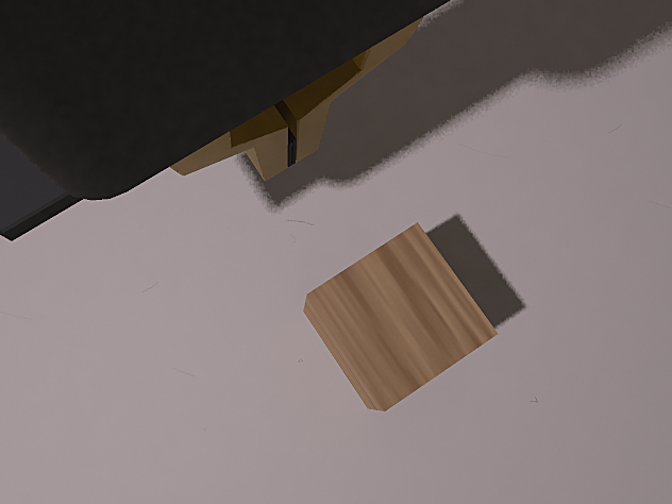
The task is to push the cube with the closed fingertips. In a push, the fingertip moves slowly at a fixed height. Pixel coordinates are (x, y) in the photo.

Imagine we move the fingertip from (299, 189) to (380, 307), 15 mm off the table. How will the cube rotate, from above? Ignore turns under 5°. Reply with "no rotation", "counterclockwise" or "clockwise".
no rotation
